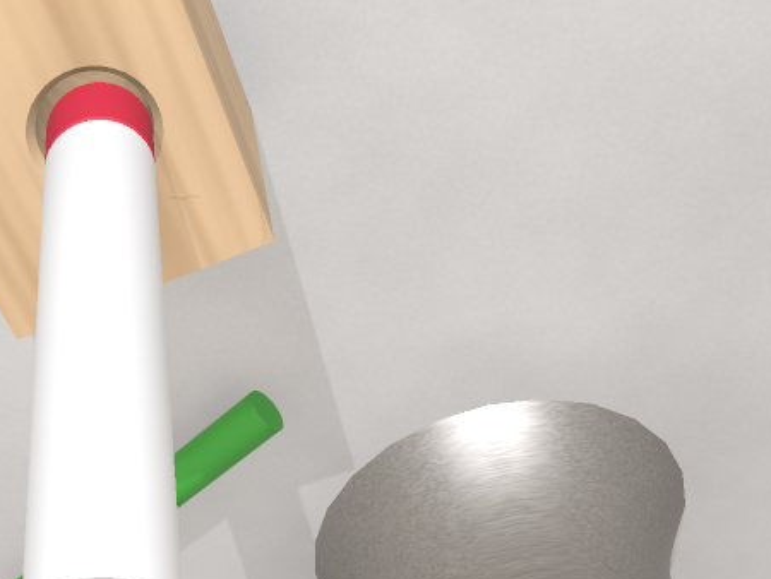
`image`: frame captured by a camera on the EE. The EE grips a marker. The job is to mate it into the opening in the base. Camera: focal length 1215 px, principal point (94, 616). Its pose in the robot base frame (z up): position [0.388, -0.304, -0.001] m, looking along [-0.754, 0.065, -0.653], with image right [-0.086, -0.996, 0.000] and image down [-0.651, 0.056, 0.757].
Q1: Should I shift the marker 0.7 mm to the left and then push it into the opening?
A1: Yes. It's already straight, so go ahead.
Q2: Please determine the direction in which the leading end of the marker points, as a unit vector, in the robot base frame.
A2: [0.00, 0.00, -1.00]
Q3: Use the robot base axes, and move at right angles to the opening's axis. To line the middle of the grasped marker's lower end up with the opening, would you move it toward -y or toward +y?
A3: +y
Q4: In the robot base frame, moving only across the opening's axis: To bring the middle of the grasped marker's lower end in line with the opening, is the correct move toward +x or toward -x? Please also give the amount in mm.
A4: 0.5 mm -x
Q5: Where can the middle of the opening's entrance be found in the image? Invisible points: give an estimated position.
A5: (94, 134)
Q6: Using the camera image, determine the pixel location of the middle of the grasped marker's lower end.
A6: (99, 131)
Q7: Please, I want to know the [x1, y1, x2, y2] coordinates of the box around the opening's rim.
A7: [35, 75, 154, 189]
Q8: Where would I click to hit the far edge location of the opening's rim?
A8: (94, 189)
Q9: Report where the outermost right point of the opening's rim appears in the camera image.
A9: (154, 134)
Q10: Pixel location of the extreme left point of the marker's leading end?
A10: (53, 131)
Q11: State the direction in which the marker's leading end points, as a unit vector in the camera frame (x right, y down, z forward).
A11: [0.00, -0.76, 0.65]
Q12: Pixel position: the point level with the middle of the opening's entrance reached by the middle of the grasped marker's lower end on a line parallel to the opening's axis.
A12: (99, 130)
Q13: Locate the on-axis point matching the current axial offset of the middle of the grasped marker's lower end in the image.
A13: (94, 134)
